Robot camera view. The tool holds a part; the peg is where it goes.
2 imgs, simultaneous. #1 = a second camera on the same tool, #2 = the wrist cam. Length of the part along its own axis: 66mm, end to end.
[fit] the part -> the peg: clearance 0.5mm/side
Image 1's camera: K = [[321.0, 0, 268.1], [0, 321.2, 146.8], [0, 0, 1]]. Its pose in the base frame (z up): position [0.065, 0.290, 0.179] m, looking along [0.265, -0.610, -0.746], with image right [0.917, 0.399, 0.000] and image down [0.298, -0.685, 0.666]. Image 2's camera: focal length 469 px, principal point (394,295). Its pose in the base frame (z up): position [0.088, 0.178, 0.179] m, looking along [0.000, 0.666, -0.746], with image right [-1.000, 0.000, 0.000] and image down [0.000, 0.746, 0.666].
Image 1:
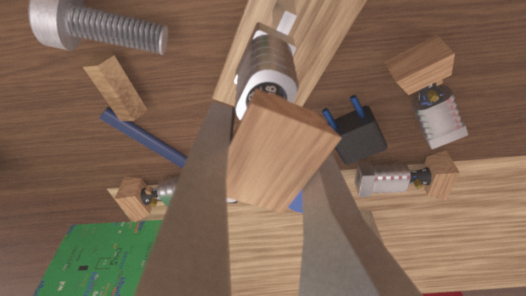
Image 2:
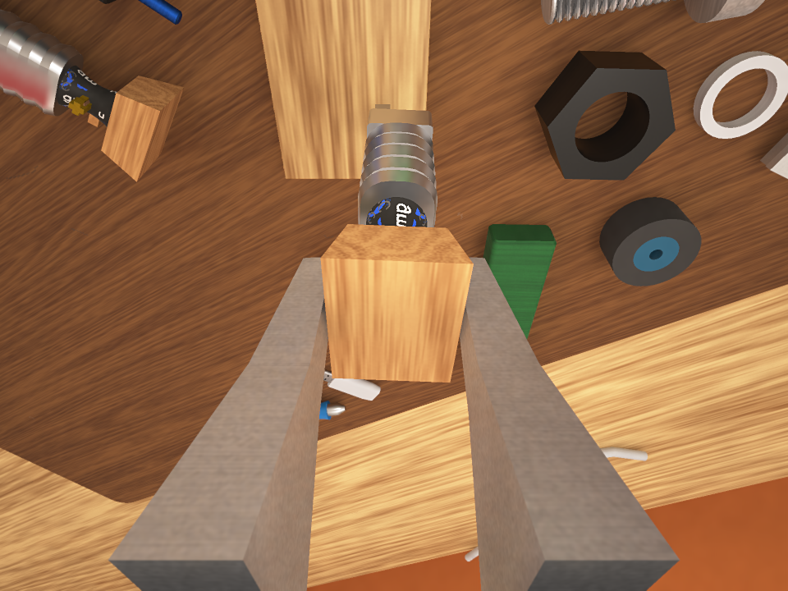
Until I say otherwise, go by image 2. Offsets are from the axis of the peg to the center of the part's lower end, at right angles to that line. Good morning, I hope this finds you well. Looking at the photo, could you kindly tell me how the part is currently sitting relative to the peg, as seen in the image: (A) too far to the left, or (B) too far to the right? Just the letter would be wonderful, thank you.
B

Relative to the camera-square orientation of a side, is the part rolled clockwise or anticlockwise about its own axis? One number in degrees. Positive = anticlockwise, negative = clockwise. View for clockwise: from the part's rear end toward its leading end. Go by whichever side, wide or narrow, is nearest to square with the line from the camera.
-1

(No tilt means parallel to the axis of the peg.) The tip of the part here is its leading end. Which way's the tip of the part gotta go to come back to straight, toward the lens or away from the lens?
Away

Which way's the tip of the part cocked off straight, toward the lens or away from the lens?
Toward

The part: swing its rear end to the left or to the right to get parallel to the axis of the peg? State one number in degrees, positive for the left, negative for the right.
-1

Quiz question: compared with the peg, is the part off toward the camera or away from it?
Toward it

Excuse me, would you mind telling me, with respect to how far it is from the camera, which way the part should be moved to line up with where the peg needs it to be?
Farther from the camera

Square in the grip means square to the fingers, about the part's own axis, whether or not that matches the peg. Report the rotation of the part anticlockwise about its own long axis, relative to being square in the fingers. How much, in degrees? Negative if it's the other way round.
-2
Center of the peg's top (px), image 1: (284,27)
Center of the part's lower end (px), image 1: (263,55)
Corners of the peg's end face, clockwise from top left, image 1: (285,10), (297,15), (284,42), (272,37)
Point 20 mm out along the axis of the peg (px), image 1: (286,47)
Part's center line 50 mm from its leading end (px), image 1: (267,128)
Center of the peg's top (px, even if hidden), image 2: (381,164)
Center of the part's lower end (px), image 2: (398,151)
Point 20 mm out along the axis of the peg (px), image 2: (379,196)
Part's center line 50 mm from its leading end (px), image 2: (395,268)
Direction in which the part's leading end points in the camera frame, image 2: [0.02, -0.69, 0.72]
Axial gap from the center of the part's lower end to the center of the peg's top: 13 mm
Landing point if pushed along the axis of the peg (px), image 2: (398,133)
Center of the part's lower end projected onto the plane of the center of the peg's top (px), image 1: (264,42)
